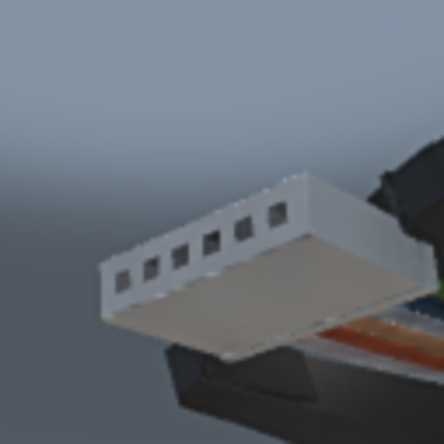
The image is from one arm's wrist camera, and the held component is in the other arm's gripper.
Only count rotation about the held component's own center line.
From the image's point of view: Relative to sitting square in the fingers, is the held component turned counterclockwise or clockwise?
clockwise
